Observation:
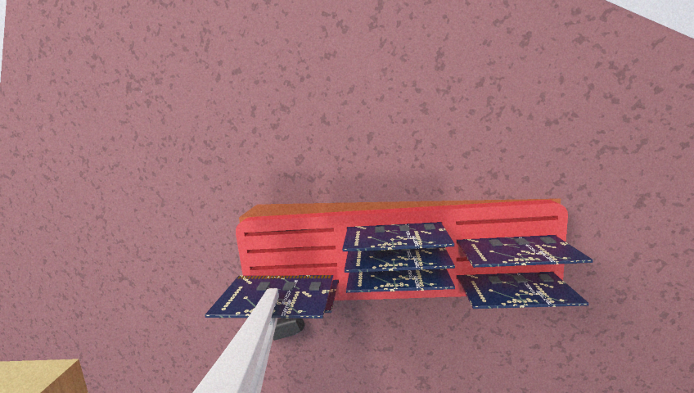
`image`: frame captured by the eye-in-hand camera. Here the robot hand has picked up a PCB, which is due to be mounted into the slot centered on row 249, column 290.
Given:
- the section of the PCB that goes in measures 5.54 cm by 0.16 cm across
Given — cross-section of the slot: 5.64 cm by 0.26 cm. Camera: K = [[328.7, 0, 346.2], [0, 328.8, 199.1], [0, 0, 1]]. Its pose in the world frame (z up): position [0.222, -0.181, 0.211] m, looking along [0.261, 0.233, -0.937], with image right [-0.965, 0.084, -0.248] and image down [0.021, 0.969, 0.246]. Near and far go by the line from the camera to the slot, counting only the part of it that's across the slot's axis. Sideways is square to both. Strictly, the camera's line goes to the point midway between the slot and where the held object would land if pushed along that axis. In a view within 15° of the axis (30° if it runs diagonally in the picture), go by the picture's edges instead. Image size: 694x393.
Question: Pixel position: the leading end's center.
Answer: (285, 276)
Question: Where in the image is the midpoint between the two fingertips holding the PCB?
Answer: (274, 297)
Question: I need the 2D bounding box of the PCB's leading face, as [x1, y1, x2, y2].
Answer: [239, 274, 332, 278]
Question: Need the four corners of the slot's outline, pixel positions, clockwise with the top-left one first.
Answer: (246, 249), (335, 245), (335, 249), (247, 253)
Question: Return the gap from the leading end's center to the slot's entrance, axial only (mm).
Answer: 19.4
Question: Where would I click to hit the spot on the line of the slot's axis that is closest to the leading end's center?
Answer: (282, 262)
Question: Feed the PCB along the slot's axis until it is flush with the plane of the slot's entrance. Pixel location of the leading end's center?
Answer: (293, 262)
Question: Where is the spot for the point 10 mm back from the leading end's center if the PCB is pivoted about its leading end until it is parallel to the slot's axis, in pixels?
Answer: (280, 285)
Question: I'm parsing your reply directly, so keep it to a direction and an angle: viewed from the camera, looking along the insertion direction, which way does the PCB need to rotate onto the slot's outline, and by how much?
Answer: counterclockwise 2°
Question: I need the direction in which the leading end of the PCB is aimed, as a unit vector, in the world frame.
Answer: [0.17, 0.00, -0.99]
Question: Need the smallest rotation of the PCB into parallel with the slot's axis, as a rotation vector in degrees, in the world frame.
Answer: [0, 0, 0]
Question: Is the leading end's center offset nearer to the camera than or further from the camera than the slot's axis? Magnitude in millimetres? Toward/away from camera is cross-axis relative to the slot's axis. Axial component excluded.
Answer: 6.4 mm further
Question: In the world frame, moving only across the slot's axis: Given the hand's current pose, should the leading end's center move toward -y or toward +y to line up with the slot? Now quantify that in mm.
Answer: 8.5 mm -y
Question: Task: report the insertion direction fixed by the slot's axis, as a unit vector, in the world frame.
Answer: [0.17, 0.00, -0.99]
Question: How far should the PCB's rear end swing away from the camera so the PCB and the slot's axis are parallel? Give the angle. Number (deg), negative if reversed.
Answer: 0
